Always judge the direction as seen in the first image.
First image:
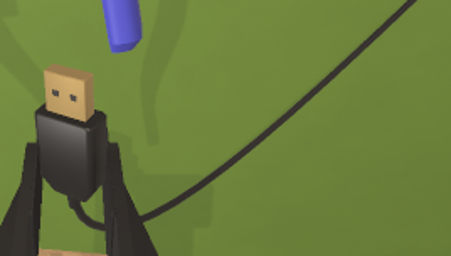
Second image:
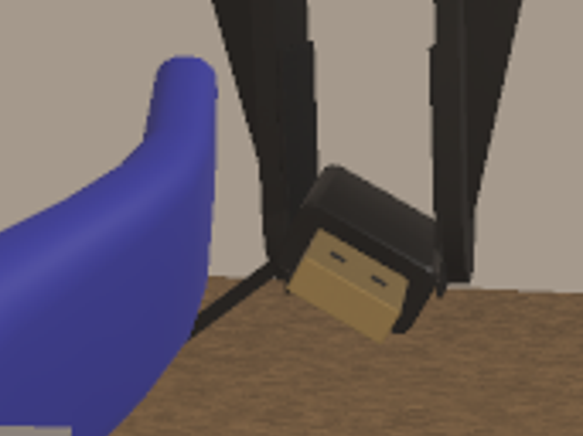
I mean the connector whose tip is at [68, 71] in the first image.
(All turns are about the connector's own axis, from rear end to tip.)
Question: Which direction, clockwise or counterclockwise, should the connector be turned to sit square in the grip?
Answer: Counterclockwise
